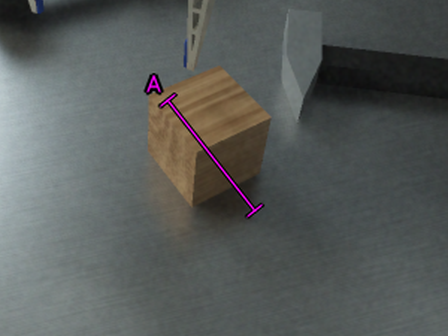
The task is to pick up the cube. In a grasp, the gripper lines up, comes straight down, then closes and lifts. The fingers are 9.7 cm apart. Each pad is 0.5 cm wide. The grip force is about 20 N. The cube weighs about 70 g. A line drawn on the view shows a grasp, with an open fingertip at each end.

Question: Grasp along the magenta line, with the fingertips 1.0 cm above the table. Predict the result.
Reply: It's held firmly, and lifts cleanly.
